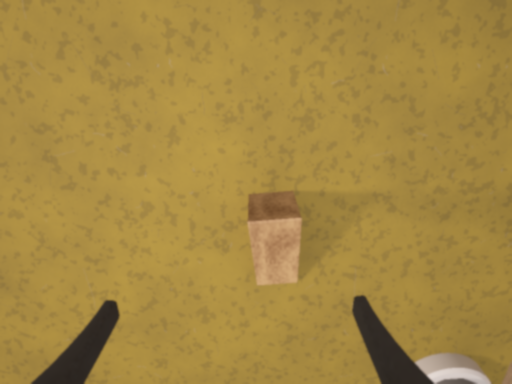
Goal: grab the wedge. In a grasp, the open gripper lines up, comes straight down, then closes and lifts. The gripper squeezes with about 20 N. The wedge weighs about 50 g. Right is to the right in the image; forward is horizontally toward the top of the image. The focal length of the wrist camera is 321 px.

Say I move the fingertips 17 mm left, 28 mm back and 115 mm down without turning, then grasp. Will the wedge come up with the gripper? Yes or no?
No
